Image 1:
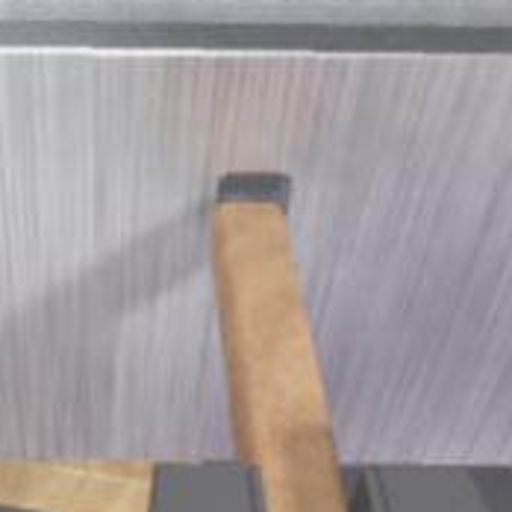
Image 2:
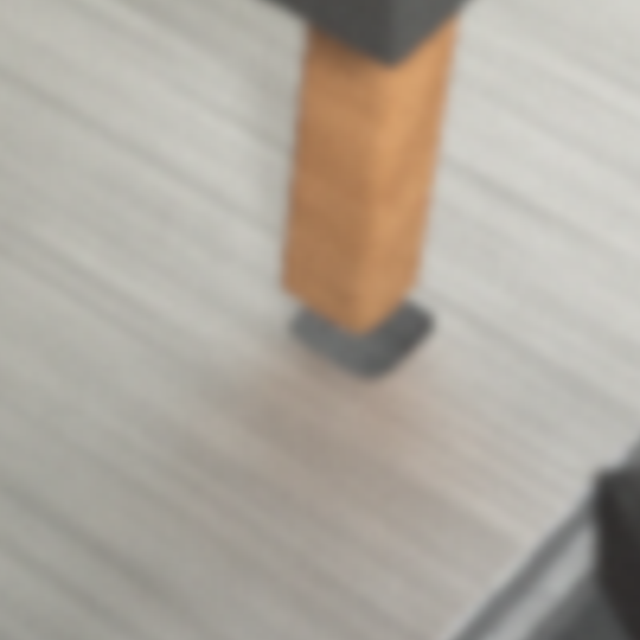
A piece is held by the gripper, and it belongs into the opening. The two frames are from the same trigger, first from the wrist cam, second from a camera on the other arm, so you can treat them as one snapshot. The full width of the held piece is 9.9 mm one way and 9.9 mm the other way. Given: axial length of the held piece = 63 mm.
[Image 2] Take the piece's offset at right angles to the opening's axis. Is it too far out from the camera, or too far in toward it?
Too far out from the camera, 2.5 mm.
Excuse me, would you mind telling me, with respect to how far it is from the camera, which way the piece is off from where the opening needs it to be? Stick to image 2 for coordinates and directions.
Too far from the camera
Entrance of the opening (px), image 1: (252, 199)
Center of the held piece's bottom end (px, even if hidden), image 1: (244, 224)
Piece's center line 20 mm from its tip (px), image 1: (264, 341)
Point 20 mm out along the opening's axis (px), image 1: (274, 313)
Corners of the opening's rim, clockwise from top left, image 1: (219, 172), (295, 173), (285, 226), (212, 225)
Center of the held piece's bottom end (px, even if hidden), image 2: (348, 284)
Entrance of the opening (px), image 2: (362, 324)
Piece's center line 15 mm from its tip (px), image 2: (364, 162)
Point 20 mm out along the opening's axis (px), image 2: (384, 162)
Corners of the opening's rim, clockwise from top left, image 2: (277, 329), (349, 263), (446, 320), (375, 389)
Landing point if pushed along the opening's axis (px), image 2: (346, 302)
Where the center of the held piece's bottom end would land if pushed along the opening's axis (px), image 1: (242, 212)
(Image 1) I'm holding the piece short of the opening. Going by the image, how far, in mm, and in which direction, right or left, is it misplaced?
1.9 mm, left
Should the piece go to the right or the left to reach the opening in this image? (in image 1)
The right
